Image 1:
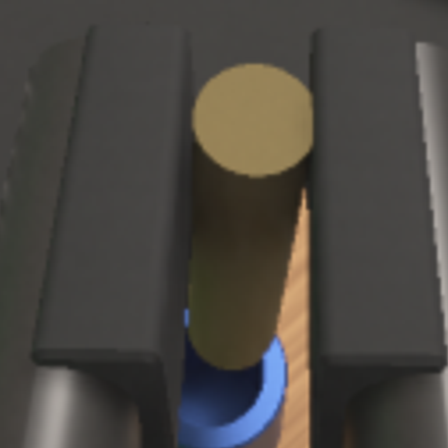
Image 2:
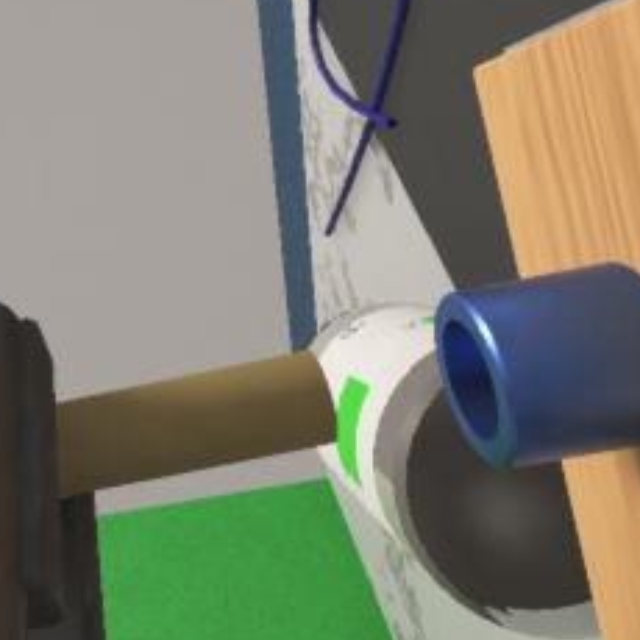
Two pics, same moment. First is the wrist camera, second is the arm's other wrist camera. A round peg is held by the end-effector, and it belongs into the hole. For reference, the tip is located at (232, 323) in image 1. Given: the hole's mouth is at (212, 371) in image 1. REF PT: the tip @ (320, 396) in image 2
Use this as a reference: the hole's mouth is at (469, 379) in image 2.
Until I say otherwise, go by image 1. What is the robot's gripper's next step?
Swing the round peg's back end 3° to the far side, pivoting on its tip. Shift the round peg 2.2 mm left. Then slide it straight in.
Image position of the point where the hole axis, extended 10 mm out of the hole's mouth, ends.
(211, 336)
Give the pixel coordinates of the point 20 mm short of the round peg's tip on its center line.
(241, 245)
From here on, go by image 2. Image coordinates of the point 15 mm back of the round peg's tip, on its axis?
(173, 426)
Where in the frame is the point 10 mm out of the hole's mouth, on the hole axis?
(365, 398)
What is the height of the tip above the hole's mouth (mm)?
14.6
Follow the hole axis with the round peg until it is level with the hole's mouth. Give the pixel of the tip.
(472, 368)
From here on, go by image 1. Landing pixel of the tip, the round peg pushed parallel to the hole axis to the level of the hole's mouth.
(231, 374)
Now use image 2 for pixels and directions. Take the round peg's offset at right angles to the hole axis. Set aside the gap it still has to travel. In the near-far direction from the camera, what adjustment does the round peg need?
Move it farther from the camera.
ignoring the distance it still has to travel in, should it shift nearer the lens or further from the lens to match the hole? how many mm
further from the lens, 2.0 mm
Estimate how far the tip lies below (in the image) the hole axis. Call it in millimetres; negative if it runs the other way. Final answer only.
-1.0
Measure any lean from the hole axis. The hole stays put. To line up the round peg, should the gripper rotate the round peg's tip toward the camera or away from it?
Rotate the tip 3° toward the camera.
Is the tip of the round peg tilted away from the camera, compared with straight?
Yes
